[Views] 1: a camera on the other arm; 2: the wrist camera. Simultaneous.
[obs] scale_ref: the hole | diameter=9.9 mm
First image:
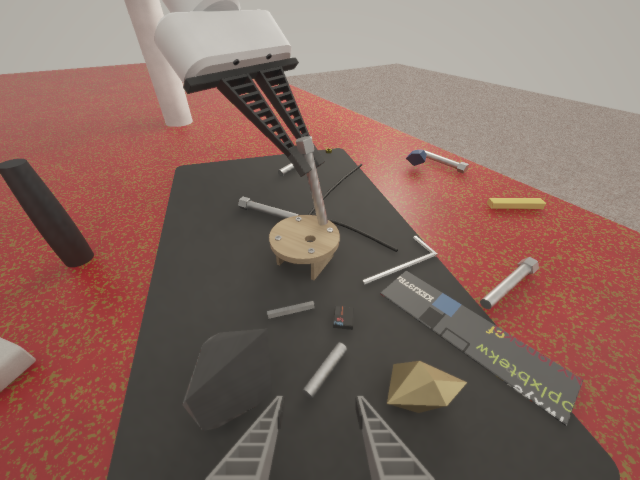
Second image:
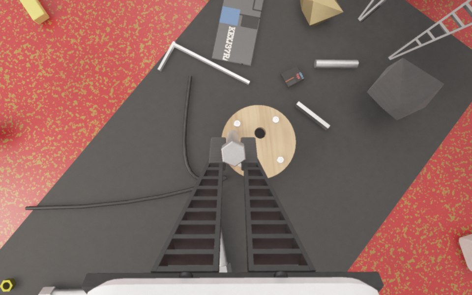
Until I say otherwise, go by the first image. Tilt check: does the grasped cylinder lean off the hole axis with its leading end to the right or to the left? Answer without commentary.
Right
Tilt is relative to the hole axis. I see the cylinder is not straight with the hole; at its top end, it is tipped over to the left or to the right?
It is tipped to the left.
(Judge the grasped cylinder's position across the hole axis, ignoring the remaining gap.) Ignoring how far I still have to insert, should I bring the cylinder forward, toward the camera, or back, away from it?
I should bring it forward.
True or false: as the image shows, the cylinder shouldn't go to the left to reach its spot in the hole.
False
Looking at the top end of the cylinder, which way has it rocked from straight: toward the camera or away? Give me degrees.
Away from the camera, 9°
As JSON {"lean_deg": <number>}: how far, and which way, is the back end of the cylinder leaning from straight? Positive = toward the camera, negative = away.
{"lean_deg": -9}
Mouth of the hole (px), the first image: [310, 238]
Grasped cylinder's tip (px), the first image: [323, 222]
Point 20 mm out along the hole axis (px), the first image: [309, 220]
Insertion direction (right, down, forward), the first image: [0.00, 0.77, 0.64]
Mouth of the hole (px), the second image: [260, 132]
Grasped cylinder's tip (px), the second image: [232, 135]
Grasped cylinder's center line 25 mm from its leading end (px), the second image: [233, 139]
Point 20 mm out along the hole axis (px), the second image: [262, 129]
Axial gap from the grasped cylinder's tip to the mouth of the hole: 2.6 mm
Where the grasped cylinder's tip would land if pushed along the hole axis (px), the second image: [232, 135]
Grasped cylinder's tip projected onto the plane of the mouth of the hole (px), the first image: [323, 225]
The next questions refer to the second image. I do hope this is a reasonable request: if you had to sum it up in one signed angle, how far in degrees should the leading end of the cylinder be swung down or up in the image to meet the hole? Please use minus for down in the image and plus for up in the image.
-15°
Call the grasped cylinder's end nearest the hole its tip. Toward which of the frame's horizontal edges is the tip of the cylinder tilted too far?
Toward the top edge
